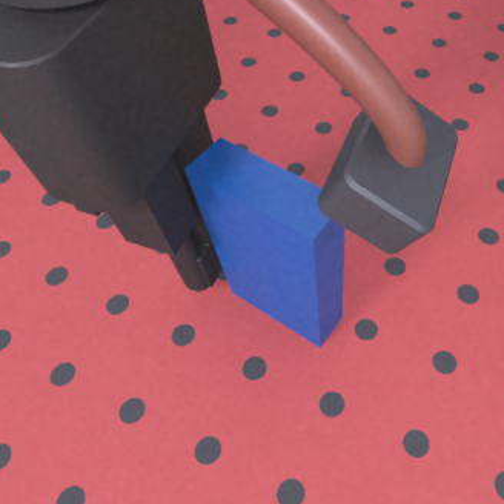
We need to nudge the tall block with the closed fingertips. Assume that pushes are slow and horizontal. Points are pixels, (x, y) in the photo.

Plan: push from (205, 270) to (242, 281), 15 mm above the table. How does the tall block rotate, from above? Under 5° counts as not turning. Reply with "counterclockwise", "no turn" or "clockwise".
no turn
